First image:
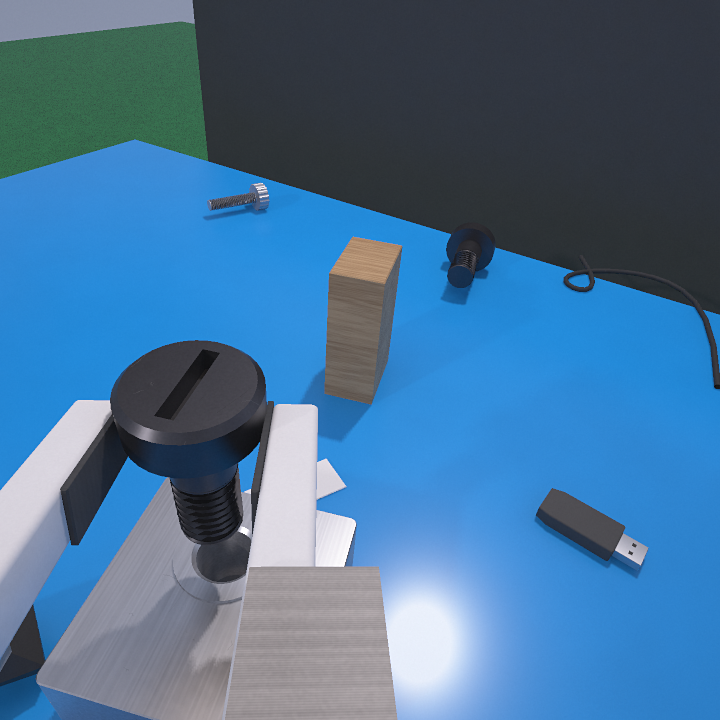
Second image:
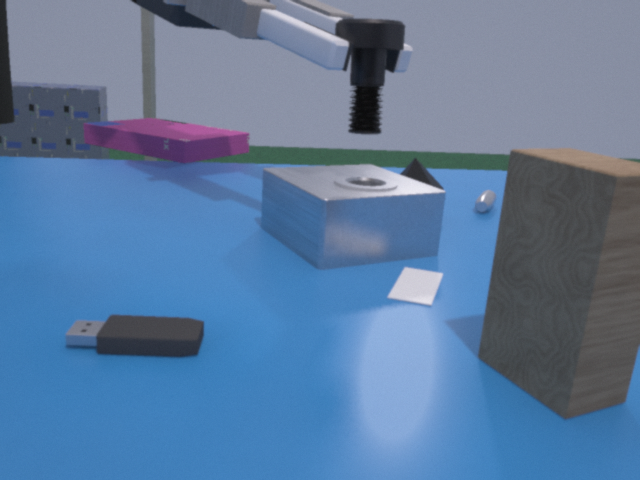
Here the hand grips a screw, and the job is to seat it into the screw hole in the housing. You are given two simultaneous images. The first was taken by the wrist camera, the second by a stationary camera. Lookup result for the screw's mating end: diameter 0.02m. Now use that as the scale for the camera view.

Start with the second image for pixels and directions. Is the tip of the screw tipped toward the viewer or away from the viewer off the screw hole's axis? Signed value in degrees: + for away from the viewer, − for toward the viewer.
-1
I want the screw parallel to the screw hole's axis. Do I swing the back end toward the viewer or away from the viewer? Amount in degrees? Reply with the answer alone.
1° toward
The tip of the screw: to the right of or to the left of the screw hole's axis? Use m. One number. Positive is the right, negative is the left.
-0.0031
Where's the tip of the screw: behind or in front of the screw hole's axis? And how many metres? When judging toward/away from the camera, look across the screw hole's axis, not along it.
0.0046 m behind
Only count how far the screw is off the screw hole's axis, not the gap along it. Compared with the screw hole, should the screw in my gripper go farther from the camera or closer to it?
It should go closer to the camera.
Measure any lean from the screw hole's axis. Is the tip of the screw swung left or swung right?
It's swung right.
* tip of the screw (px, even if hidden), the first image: (212, 519)
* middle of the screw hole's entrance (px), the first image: (225, 552)
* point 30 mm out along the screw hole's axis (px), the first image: (218, 500)
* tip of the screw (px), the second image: (364, 132)
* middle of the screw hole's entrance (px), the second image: (365, 181)
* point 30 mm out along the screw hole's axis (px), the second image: (370, 129)
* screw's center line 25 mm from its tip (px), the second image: (366, 87)
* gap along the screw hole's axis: 0.0272 m
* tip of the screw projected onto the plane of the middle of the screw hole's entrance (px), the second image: (360, 179)
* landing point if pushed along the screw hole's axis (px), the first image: (219, 566)
